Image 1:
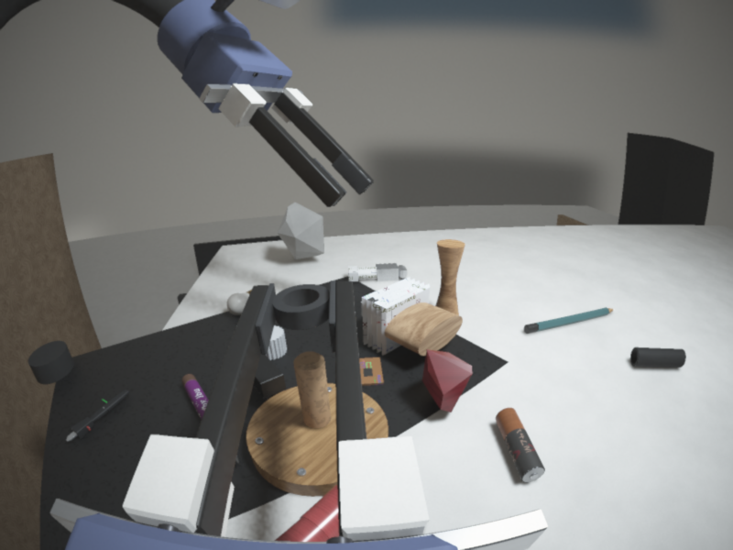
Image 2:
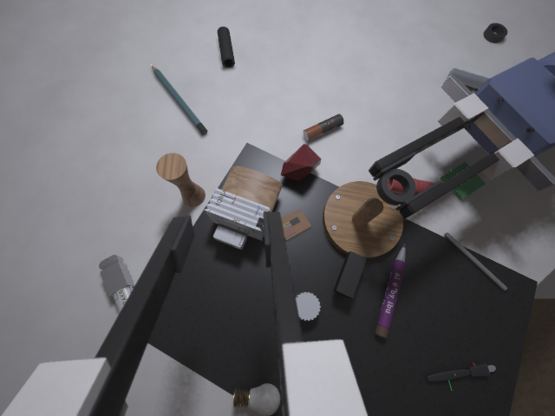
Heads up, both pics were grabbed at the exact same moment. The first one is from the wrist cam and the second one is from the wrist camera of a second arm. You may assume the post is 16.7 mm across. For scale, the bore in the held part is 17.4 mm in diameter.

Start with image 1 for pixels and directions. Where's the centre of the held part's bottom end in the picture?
(304, 314)
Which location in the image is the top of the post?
(308, 358)
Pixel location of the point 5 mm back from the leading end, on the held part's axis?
(302, 305)
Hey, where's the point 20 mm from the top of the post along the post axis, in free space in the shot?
(304, 325)
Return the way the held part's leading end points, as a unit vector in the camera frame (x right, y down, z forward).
[0.07, 0.90, 0.42]
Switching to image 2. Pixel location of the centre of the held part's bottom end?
(392, 189)
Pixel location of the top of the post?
(375, 205)
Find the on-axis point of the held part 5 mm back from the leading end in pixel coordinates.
(395, 187)
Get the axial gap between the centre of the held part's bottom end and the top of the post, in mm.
29.3 mm
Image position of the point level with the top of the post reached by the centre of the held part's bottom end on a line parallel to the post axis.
(379, 201)
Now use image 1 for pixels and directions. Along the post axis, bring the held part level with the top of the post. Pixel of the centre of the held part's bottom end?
(310, 364)
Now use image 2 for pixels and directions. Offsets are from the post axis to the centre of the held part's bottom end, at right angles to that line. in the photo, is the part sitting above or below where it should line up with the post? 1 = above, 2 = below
1
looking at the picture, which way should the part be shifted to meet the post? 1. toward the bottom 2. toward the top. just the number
1
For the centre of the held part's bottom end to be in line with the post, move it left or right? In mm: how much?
Left, 4.0 mm
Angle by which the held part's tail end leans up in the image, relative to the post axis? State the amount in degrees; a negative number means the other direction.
-1.1
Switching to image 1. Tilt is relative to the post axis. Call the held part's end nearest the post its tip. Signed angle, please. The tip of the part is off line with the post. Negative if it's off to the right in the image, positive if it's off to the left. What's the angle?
-3.0°
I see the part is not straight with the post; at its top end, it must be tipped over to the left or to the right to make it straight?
It must be tipped to the right.
